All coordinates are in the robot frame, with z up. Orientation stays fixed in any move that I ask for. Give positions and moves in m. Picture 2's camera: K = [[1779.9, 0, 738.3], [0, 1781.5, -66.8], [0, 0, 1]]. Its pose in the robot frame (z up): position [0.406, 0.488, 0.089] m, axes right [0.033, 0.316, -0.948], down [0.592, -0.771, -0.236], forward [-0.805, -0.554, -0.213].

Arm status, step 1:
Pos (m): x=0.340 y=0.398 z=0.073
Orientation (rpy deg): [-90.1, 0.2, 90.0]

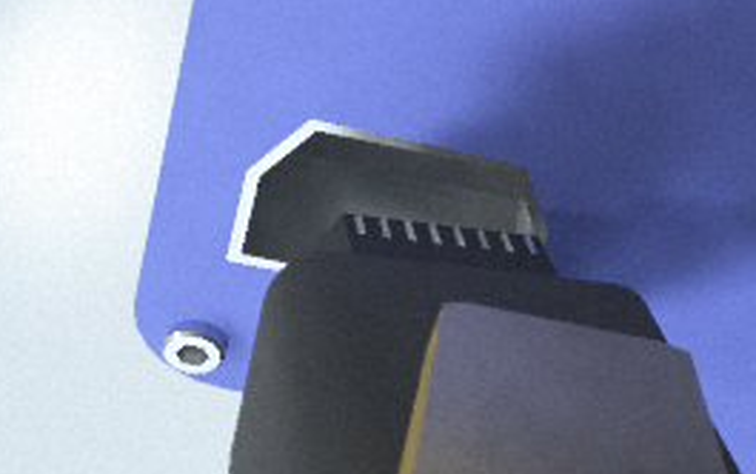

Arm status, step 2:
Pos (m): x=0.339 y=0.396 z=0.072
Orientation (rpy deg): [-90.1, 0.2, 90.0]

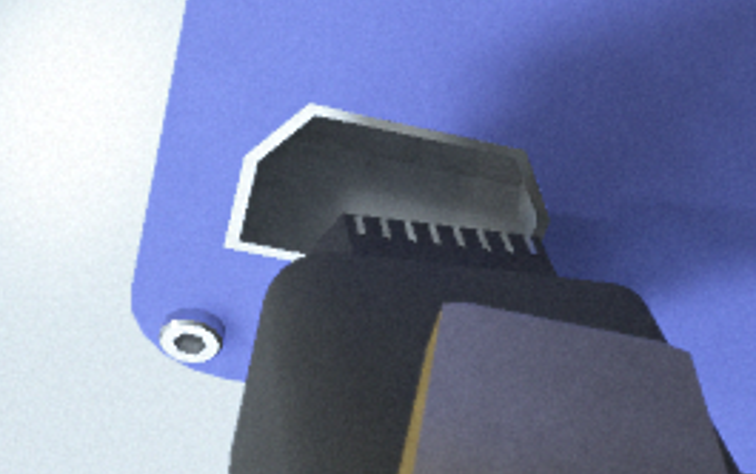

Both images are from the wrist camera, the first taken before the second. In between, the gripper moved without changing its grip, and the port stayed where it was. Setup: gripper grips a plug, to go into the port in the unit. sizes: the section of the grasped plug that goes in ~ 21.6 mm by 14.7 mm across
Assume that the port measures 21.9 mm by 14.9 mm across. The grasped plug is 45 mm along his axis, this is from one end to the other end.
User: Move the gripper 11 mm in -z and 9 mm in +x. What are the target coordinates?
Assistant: x=0.348 y=0.396 z=0.061
